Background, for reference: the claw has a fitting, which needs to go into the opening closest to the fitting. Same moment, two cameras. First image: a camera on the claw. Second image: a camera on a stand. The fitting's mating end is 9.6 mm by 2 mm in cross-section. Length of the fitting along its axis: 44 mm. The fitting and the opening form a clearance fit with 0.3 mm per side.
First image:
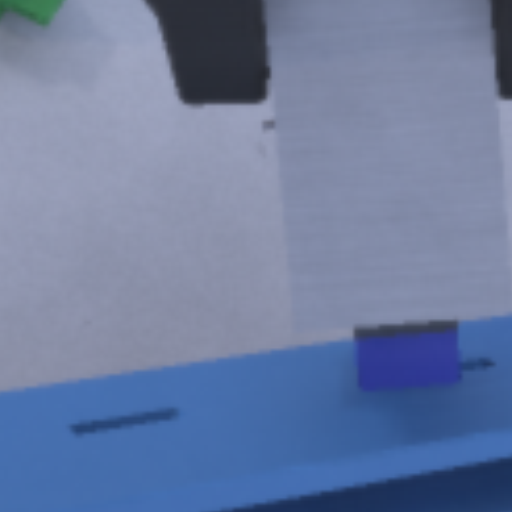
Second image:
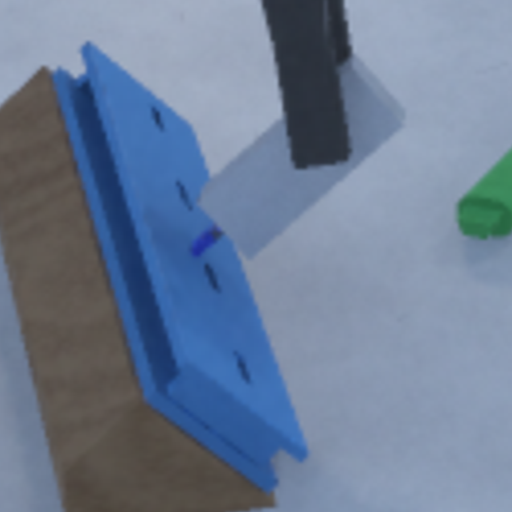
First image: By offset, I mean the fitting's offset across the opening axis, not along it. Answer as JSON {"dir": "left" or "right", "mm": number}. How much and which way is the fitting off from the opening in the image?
{"dir": "left", "mm": 3.2}

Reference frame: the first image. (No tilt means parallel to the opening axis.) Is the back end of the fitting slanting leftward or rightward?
It slants leftward.

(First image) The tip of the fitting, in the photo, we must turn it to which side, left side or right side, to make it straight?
left

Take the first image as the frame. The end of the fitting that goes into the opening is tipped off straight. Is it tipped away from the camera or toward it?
toward

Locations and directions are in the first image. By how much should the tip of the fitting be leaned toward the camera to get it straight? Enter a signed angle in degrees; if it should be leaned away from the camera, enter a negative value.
-3°

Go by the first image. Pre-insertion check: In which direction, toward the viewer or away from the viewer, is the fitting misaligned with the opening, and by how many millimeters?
Toward the viewer, 5.5 mm

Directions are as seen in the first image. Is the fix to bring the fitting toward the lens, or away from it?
Away from the lens, 5.5 mm.

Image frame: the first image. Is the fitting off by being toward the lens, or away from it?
Toward the lens, 5.5 mm.
